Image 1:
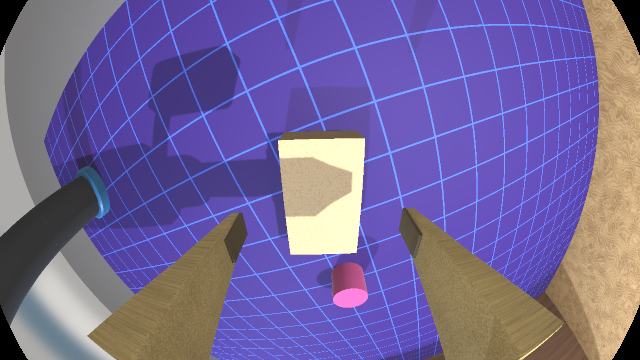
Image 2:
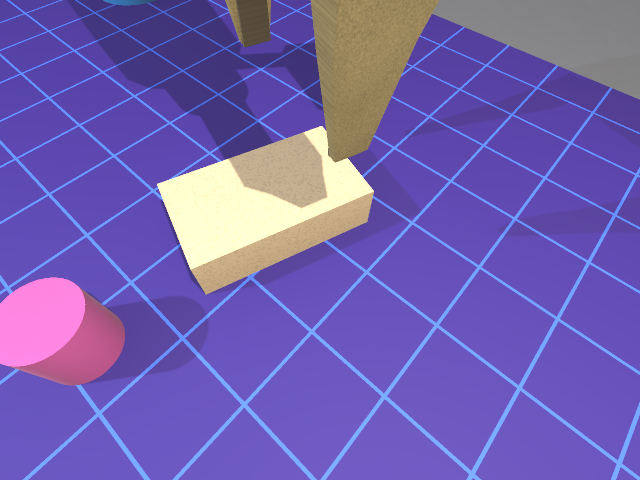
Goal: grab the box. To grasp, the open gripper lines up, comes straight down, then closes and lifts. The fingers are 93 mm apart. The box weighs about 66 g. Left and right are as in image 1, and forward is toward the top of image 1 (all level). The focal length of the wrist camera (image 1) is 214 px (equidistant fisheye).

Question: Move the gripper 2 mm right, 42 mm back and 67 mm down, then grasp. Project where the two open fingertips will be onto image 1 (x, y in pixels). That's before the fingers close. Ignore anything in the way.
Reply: [274, 219] and [372, 216]

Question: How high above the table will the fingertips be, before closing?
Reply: 27 mm

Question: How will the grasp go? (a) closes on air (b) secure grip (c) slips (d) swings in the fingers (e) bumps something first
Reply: b
